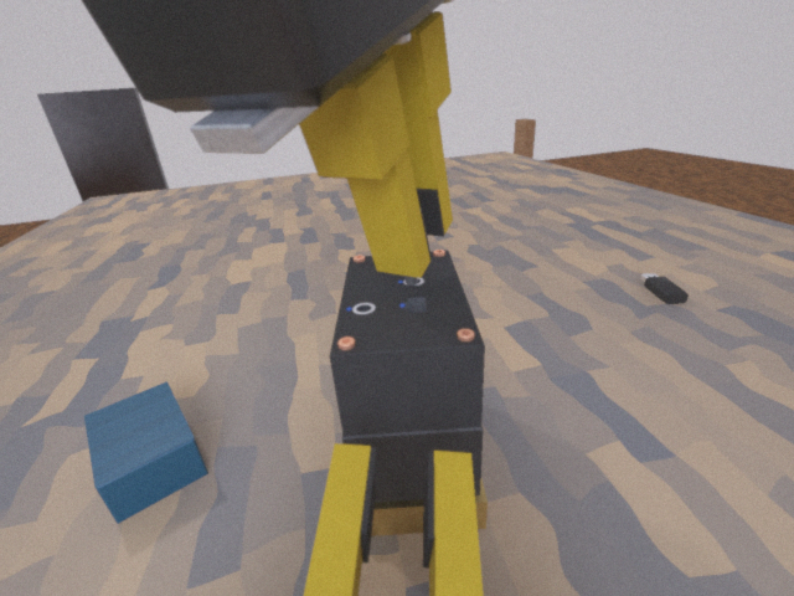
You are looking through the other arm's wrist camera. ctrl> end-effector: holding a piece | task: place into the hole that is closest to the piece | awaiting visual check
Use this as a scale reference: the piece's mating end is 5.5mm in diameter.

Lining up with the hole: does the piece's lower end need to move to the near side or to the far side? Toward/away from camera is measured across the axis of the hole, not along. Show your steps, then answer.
Tip at (411, 283), hole at (413, 281)
Gap along the axis ≈ 0.3 mm
Pushed straight in, it lands at (411, 284)
Its miss has a component of 2.7 px to the near side
Scale that way ≈ 0.97 px/mm
Offset = 2.7 / 0.97 = 2.8 mm
Answer: far side
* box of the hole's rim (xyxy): [406, 278, 420, 284]
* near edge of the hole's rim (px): (413, 284)
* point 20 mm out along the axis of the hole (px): (411, 238)
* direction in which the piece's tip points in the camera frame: [-0.01, 0.91, 0.42]
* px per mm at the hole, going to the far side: 1.0
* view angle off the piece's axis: 67 deg
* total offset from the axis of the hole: 3.0 mm
